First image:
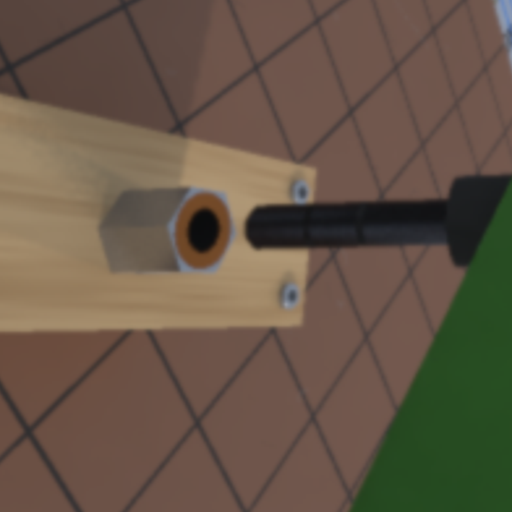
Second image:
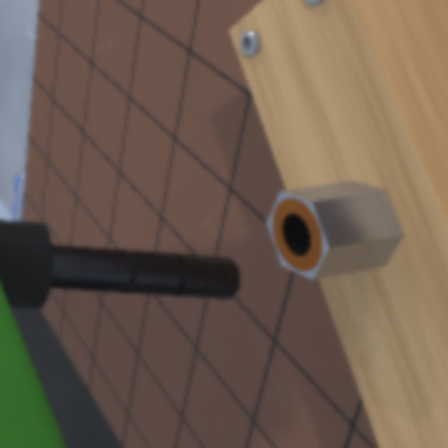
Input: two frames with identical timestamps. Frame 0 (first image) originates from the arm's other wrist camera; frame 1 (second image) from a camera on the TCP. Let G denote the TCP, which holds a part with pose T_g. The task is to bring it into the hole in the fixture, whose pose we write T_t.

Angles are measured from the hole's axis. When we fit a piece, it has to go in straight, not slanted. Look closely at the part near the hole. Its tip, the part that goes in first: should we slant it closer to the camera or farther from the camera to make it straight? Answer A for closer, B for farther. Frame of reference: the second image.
B
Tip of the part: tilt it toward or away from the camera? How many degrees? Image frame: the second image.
Away, 3°
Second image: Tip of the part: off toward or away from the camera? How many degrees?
Toward, 3°
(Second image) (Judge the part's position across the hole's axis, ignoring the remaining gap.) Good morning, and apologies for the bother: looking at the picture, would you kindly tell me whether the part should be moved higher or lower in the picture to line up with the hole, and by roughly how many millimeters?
Higher, by 5 mm
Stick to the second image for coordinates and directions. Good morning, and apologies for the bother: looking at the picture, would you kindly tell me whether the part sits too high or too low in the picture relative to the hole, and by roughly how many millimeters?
Too low, by 5 mm
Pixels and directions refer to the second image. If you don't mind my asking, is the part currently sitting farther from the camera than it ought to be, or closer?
closer
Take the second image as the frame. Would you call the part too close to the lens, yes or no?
Yes
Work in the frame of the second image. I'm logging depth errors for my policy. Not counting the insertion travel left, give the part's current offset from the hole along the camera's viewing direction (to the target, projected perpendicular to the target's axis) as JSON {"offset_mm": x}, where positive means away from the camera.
{"offset_mm": -1}
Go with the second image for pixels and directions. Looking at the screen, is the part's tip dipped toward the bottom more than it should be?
Yes
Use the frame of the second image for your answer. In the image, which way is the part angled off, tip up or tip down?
Tip down
